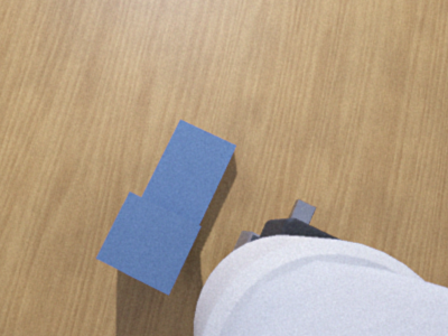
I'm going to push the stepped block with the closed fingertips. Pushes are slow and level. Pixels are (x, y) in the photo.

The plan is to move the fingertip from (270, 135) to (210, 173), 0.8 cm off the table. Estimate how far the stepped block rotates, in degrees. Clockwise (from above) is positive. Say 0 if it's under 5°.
-21
